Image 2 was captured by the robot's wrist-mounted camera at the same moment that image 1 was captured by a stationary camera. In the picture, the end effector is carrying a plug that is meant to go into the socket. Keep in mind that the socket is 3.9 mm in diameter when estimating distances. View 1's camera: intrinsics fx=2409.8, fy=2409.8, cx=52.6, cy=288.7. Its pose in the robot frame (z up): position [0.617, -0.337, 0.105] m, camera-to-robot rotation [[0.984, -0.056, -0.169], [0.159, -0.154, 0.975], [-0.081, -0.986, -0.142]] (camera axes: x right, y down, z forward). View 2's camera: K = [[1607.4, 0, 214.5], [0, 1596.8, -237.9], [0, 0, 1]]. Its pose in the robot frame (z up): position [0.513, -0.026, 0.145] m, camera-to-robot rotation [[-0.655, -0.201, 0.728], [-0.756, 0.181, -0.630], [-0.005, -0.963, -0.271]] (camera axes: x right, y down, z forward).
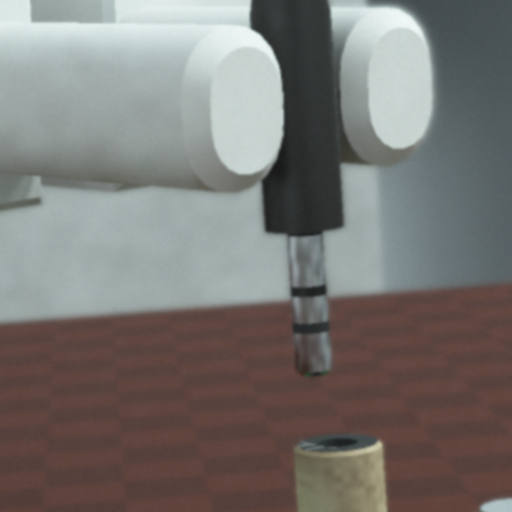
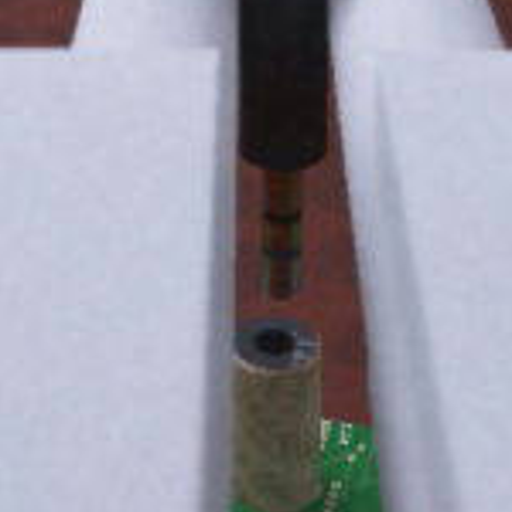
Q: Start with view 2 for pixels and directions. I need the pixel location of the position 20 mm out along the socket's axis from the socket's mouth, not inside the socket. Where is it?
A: [276, 143]
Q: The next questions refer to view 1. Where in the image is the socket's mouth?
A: [337, 443]
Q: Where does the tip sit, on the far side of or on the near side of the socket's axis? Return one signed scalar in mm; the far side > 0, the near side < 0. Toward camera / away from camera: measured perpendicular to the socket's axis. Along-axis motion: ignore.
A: 1.1
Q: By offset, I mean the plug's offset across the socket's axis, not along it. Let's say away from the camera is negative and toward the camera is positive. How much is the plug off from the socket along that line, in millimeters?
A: -1.1 mm
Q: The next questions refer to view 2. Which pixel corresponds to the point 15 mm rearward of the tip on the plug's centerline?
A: [282, 138]
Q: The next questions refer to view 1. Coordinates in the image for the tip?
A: [314, 374]
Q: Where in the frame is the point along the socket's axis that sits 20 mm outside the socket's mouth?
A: [324, 235]
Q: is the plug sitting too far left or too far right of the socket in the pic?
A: too far left
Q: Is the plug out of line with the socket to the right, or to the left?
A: left
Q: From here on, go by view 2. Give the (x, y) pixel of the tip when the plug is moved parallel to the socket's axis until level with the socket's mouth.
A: [281, 356]
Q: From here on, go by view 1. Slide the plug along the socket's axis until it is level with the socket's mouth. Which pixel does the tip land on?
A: [318, 441]
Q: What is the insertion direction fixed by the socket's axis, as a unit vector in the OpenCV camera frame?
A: [0.08, 0.99, 0.14]
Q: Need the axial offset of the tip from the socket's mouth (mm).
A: 6.6
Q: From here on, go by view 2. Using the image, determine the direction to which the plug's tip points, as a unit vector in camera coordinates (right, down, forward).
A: [0.01, 0.96, 0.27]
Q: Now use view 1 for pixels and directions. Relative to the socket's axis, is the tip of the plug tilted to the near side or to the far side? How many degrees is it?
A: 0 degrees
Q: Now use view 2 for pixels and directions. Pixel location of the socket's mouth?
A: [274, 342]
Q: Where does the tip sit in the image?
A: [281, 292]
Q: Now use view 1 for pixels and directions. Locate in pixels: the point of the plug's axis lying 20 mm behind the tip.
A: [300, 165]
